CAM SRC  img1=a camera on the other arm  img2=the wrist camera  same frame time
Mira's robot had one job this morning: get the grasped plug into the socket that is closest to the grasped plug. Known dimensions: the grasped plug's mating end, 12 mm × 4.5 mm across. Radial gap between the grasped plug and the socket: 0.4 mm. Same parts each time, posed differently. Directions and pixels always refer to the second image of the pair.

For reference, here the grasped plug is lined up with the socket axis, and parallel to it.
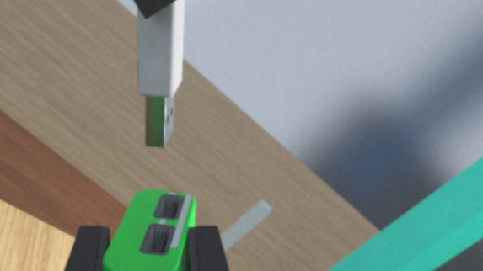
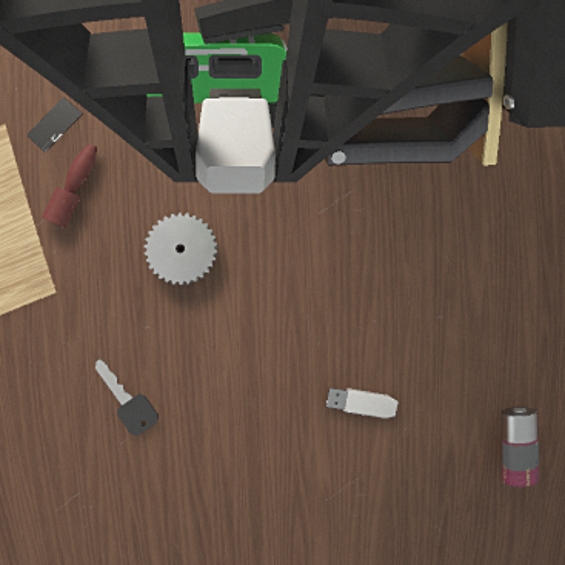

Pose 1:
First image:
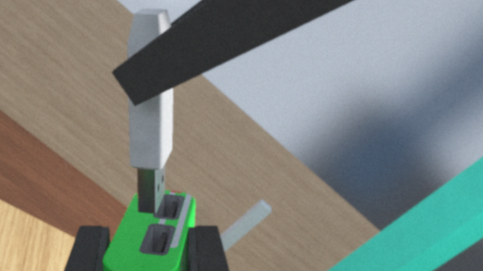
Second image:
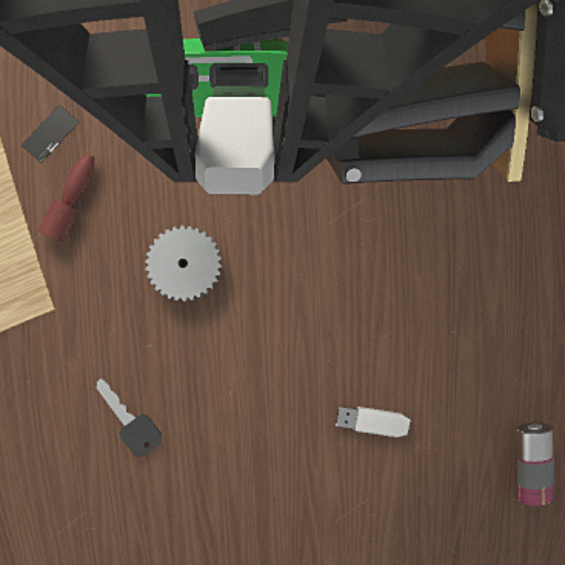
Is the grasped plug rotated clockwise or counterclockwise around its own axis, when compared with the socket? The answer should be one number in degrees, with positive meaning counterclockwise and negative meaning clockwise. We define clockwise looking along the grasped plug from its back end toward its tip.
-1

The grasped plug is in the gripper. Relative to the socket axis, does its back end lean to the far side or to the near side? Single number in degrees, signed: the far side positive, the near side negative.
1

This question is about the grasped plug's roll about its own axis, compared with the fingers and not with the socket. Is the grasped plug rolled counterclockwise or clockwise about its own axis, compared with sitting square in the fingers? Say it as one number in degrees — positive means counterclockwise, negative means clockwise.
0

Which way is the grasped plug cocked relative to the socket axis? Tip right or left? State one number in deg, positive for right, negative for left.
2

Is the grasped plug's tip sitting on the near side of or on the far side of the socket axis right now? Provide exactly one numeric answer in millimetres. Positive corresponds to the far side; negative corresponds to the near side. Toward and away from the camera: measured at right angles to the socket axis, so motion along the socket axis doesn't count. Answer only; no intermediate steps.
1.7
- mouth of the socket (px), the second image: [239, 76]
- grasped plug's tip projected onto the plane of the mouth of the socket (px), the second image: [239, 82]

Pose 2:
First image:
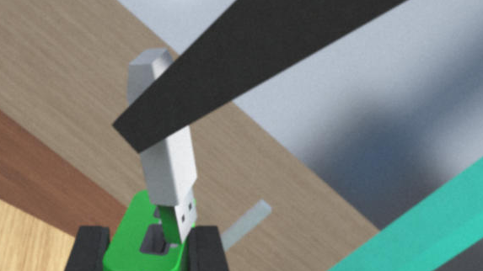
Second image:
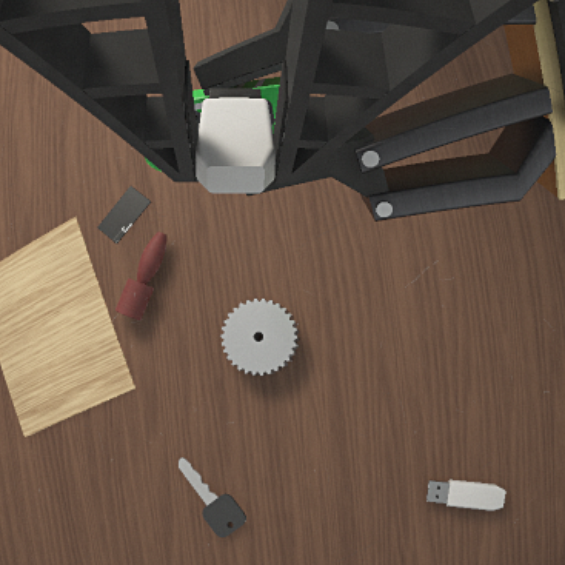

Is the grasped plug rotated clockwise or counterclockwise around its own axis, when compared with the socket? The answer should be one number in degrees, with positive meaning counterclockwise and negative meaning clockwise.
-12

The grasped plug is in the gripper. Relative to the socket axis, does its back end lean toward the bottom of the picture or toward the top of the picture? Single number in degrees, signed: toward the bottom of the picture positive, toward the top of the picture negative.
9

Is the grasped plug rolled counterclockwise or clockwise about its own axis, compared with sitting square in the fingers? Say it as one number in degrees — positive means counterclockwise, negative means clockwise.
0

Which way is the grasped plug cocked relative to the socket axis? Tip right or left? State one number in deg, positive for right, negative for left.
-7

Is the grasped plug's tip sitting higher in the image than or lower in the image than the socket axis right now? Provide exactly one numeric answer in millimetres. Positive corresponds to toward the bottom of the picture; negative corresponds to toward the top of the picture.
-5.8
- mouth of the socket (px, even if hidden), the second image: [243, 116]
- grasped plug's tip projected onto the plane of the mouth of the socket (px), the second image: [236, 94]
